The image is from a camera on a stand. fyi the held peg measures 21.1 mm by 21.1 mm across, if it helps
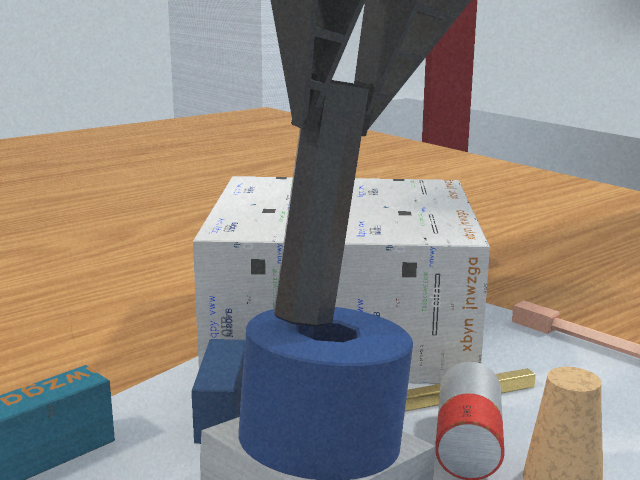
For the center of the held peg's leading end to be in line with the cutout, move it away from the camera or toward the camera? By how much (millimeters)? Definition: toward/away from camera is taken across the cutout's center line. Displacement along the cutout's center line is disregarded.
Away, 2 mm

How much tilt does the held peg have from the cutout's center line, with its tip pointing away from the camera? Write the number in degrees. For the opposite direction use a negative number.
-4

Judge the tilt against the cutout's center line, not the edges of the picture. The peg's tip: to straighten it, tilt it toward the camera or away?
Away, by 4°.

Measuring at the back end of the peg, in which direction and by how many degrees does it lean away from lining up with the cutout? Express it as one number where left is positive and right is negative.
-3°

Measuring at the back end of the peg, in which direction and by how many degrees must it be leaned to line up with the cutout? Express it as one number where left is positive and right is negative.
+3°
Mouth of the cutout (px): [328, 329]
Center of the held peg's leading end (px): [302, 318]
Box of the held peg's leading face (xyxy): [276, 310, 328, 326]
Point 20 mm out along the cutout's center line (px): [333, 277]
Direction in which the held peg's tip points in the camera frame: [-0.15, 0.98, 0.16]
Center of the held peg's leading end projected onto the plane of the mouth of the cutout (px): [301, 328]
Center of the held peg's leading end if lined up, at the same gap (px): [329, 319]
